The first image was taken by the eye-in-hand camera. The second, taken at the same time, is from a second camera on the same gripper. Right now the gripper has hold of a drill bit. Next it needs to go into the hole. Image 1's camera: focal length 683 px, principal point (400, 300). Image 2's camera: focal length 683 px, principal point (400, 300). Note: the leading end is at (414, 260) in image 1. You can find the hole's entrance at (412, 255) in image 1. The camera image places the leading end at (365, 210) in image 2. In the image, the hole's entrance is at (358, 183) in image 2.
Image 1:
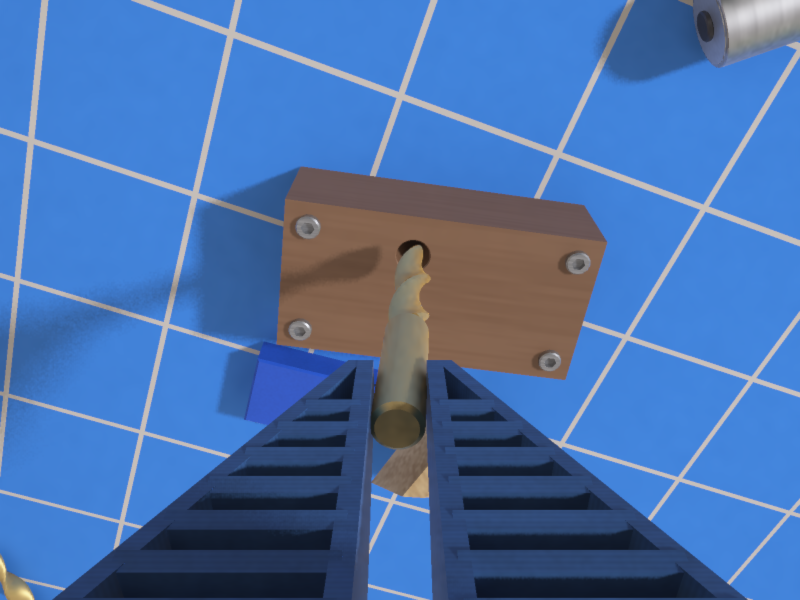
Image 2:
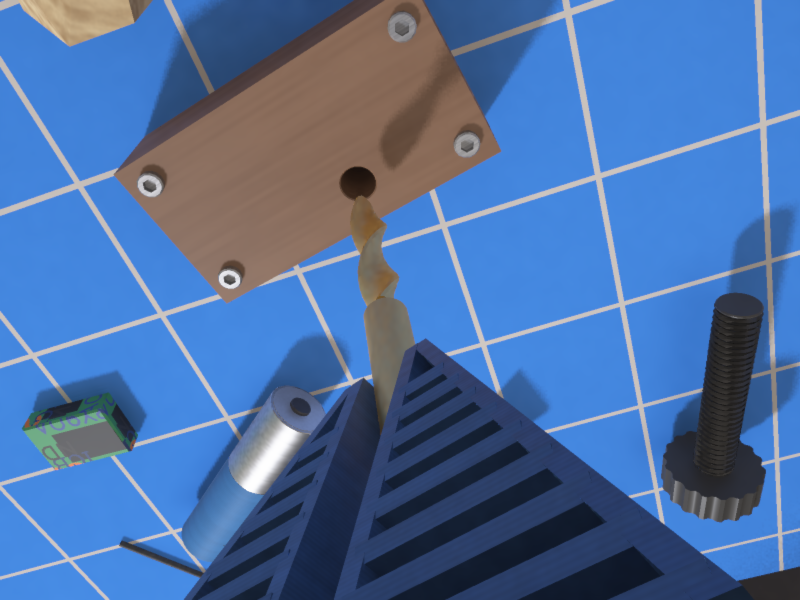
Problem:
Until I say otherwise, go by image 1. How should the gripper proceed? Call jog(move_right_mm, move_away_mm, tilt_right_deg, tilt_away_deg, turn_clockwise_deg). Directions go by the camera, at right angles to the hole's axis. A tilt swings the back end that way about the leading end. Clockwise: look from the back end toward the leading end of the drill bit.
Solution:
jog(-0.3, 2.8, 2, 6, 0)
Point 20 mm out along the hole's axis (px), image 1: (412, 297)
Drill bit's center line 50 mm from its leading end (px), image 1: (402, 374)
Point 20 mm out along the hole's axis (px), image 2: (357, 225)
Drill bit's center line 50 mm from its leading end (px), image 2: (396, 372)
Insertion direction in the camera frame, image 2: [-0.04, -0.54, 0.84]
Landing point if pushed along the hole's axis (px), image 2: (365, 193)
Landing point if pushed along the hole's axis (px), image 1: (414, 244)
